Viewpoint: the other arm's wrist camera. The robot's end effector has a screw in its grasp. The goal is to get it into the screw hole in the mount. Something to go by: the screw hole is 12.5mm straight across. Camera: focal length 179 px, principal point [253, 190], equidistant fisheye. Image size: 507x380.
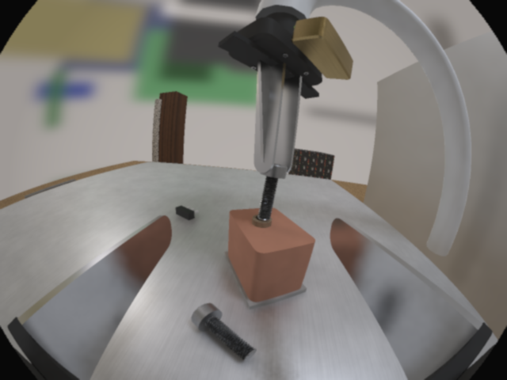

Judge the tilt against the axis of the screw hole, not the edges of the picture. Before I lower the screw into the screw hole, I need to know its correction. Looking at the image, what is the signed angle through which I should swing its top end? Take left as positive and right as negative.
5°
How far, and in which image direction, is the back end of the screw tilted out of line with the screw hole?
5° to the right
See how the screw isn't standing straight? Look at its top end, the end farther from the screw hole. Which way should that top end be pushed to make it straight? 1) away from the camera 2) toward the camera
2
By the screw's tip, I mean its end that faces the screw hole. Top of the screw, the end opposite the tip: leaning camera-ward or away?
Away
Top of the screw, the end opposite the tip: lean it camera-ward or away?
Camera-ward
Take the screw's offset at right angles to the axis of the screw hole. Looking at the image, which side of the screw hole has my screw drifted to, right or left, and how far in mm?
Right, 1.4 mm
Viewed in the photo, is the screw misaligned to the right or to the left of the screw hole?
Right
